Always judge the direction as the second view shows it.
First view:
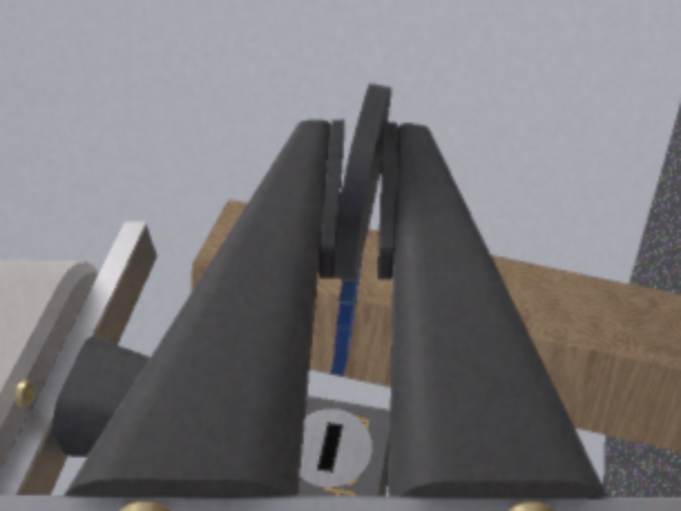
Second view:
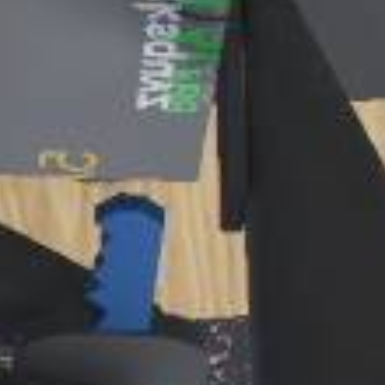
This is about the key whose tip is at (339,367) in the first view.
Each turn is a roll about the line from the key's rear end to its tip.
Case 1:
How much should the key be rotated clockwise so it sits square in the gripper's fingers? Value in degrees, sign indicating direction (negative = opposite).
+8
